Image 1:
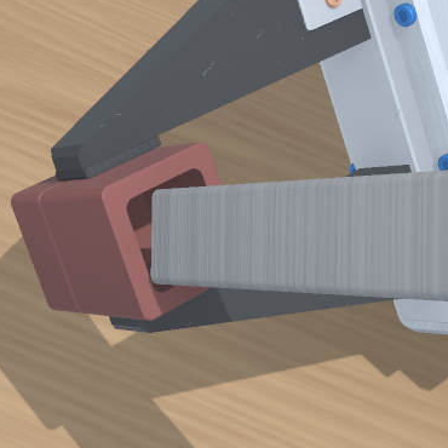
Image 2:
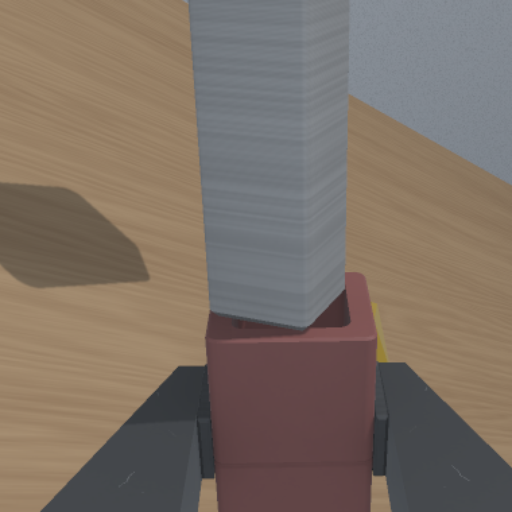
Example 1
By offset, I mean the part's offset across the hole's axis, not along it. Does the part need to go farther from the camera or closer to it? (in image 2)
Farther from the camera, by 0.8 mm.
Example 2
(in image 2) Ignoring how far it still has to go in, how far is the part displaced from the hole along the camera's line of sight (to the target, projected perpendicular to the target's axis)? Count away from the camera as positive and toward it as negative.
-0.8 mm
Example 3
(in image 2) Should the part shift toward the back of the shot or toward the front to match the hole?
Toward the back
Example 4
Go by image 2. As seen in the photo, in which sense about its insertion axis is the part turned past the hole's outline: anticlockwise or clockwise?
clockwise
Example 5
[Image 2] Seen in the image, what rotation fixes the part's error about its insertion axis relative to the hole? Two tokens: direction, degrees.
anticlockwise 24.2
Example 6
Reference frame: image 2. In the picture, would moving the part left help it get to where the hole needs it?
No
